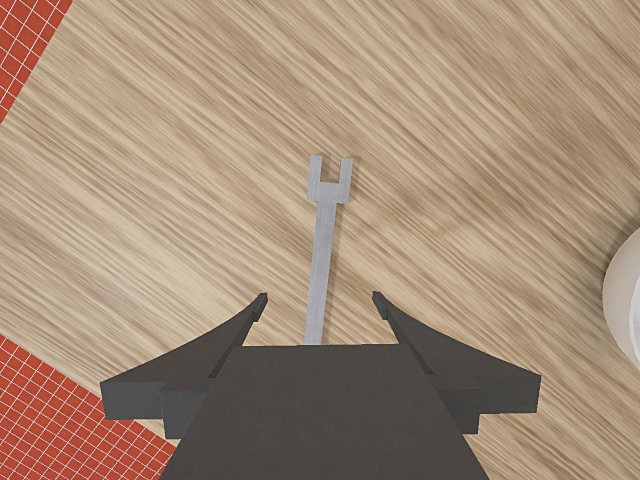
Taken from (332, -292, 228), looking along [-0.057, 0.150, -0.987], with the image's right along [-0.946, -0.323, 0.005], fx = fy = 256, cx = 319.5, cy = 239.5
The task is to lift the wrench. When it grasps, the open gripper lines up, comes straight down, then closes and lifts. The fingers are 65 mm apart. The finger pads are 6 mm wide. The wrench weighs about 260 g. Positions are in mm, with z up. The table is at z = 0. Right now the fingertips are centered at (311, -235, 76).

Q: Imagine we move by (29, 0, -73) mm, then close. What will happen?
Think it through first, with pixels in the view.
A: Open fingertips: (252, 256) and (325, 255)
Their height above the table: 3 mm
Way in: a finger hits the wrench at (326, 259).
Answer: A finger hits the wrench on the way in.

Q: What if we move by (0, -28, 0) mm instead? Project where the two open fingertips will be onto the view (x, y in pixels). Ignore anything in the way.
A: (281, 255) and (388, 254)

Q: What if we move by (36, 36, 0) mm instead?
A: (197, 330) and (299, 328)

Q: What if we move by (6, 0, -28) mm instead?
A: (266, 279) and (356, 278)

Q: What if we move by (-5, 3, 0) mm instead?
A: (273, 303) and (377, 301)
